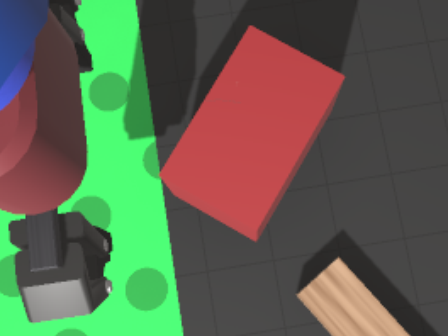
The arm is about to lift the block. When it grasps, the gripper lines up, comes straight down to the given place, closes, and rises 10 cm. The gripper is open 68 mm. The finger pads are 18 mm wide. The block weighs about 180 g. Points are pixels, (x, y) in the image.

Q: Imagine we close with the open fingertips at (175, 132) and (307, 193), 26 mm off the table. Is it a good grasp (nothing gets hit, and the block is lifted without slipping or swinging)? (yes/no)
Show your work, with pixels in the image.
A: Way in: clear.
The fingers overlap it by 28 mm from their tips.
Width at the pads: 48 mm
Once gripped, the pads press on it about 5° from head-on.
Weight: about 180 g
Center of mass: (253, 140), 12 mm horizontally from the middle of where it's gripped
The pads can hold that.
Answer: yes
